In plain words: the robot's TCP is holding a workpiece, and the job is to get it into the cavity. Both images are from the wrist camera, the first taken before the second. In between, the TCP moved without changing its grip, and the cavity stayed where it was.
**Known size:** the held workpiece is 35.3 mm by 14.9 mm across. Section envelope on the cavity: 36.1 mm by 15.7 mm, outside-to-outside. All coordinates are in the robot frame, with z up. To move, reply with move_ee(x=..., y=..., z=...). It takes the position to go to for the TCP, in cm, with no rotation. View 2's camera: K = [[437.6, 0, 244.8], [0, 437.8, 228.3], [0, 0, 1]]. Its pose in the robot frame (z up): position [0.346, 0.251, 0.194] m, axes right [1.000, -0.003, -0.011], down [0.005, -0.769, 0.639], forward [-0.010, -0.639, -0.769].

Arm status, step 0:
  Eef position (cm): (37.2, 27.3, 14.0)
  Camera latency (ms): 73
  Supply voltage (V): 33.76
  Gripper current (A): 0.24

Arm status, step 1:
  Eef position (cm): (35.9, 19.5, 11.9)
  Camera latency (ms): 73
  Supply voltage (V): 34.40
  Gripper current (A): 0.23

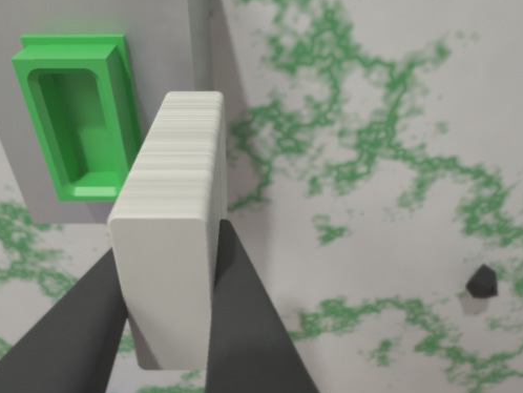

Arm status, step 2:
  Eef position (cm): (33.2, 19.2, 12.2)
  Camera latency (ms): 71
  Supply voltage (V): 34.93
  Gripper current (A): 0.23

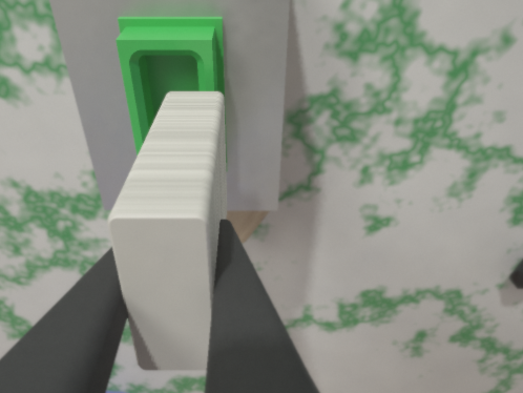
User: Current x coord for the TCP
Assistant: 33.2

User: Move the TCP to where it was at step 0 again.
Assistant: move_ee(x=37.2, y=27.3, z=14.0)

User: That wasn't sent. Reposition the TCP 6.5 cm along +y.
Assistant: move_ee(x=33.2, y=25.7, z=12.2)

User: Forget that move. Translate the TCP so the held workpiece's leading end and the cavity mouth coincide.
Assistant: move_ee(x=32.4, y=19.7, z=11.2)
